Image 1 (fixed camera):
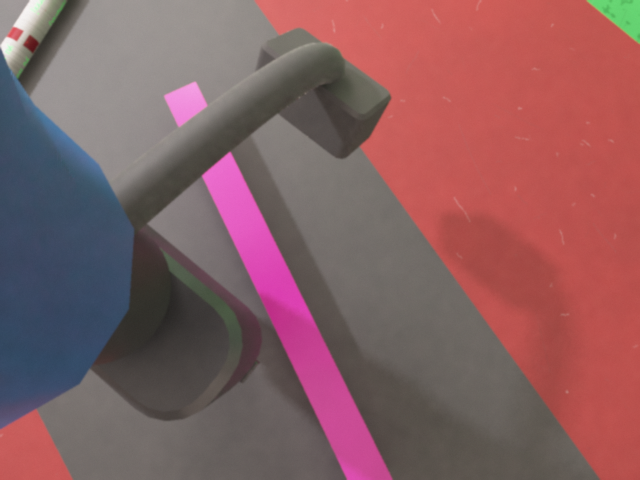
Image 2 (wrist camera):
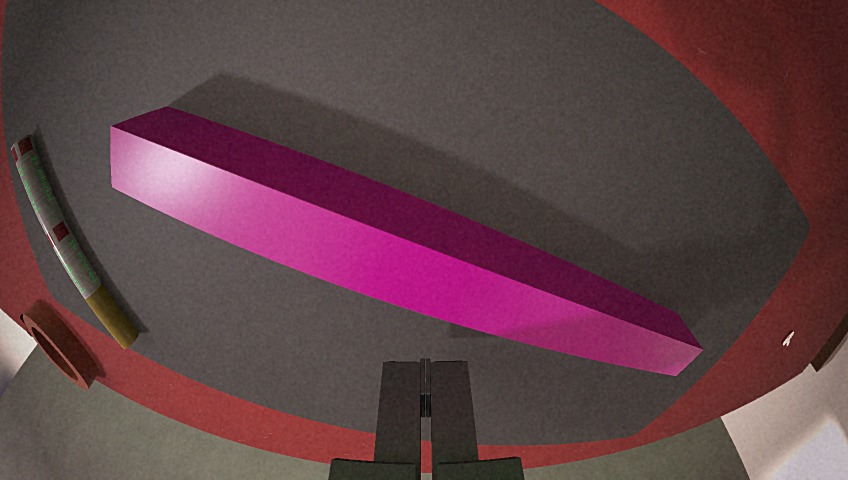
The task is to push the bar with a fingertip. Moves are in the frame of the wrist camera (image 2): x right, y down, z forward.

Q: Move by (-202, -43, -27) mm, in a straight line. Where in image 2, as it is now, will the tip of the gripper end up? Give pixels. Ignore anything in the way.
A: (46, 248)

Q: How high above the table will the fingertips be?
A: 22 mm

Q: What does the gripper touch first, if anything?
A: Nothing

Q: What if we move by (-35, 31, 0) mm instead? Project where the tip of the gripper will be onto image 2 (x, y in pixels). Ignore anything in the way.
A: (339, 435)
